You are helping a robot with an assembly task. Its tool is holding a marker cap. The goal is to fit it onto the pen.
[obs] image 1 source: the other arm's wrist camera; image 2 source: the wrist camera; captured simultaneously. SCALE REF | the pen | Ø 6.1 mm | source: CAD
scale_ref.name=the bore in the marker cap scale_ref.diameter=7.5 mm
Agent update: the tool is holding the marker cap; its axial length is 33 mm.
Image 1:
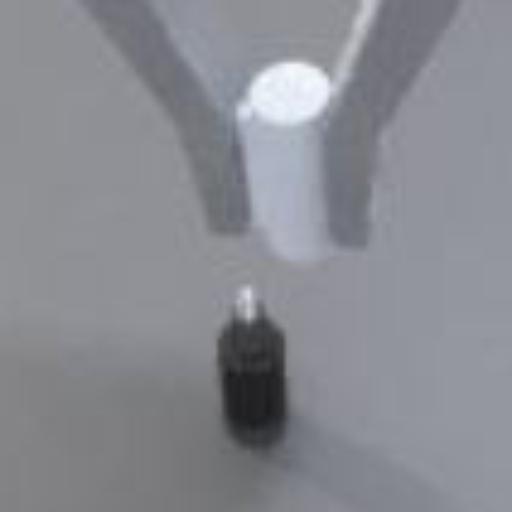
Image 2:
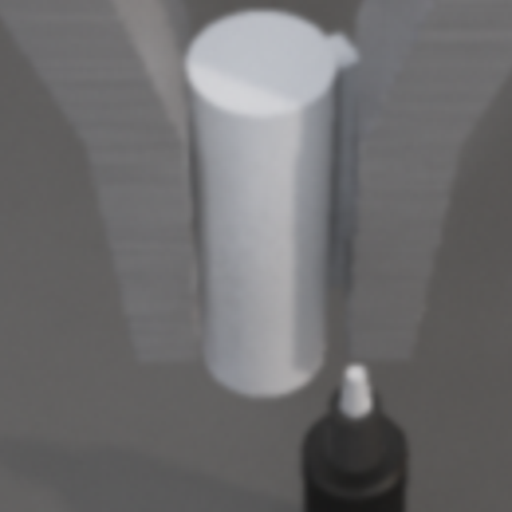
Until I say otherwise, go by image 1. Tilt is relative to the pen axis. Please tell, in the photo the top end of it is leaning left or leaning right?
left

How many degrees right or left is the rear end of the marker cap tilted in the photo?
3° left.

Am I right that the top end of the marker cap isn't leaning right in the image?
Yes

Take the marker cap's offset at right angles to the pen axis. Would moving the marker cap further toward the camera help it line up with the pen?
Yes

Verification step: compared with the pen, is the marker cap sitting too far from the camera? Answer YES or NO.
YES

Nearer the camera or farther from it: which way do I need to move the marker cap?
Nearer the camera.

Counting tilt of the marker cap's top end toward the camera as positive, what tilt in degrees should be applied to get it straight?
-2°

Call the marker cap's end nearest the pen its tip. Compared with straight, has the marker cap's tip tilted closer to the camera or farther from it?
Farther from the camera.

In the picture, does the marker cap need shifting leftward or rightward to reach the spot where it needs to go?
It needs shifting leftward.

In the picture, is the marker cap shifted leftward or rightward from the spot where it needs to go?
It's shifted rightward.
